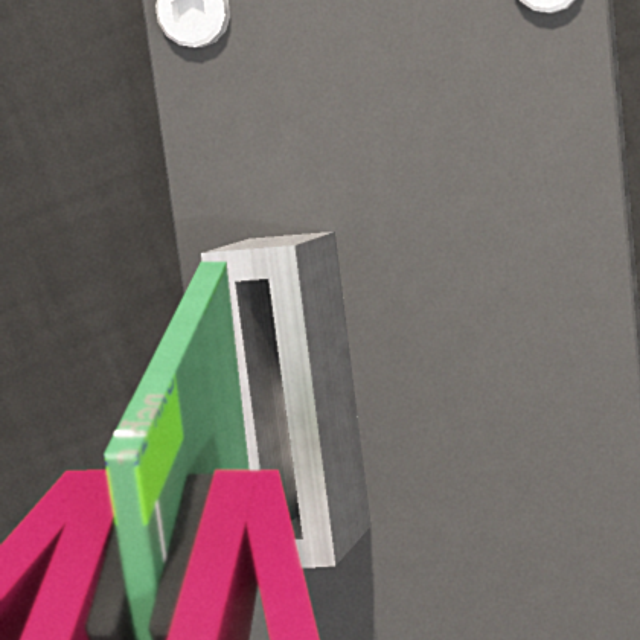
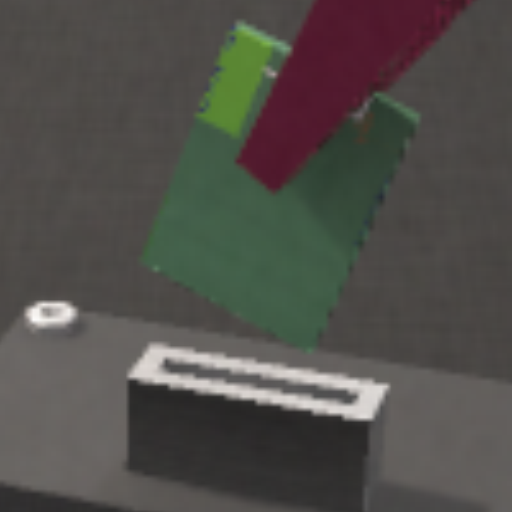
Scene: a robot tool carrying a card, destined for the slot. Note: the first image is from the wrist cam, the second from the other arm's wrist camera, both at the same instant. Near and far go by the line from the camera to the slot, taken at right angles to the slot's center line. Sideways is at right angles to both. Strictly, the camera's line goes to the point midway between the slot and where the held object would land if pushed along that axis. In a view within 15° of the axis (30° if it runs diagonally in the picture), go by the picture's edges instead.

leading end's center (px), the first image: (228, 386)
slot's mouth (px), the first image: (269, 412)
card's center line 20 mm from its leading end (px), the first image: (179, 510)
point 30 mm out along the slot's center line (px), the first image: (145, 494)
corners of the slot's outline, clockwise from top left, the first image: (234, 281), (268, 278), (303, 539), (269, 541)
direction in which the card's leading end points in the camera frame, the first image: [-0.03, -0.48, 0.88]
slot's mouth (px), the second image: (257, 381)
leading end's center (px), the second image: (226, 305)
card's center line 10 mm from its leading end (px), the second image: (256, 235)
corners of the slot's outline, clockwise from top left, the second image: (165, 358), (360, 392), (353, 405), (156, 370)
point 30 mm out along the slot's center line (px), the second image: (269, 156)
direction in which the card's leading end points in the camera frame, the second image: [-0.29, 0.74, 0.60]
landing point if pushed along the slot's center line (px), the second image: (223, 375)
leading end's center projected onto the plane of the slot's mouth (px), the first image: (263, 366)
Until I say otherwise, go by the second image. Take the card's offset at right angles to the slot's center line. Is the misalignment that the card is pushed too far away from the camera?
Yes
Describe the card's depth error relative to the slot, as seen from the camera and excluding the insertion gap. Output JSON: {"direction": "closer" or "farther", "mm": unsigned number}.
{"direction": "farther", "mm": 1.3}
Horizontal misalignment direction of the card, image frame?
left
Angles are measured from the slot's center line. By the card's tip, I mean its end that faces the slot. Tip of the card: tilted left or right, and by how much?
Left by 19°
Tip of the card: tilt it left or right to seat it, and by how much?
Right by 19°
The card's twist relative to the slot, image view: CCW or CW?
CW
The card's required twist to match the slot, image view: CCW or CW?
CCW
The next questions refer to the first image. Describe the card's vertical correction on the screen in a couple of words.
Move it down
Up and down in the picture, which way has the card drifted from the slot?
Up
